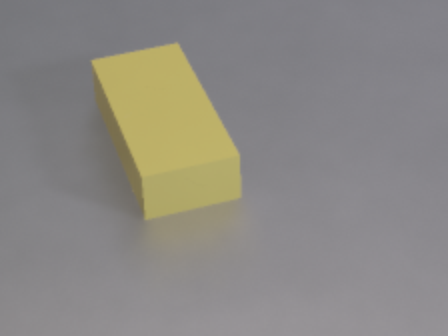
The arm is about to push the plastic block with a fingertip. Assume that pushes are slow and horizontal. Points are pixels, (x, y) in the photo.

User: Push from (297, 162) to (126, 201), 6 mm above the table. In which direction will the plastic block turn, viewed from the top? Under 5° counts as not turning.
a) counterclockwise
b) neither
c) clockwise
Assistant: c

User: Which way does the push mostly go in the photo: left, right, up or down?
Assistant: left
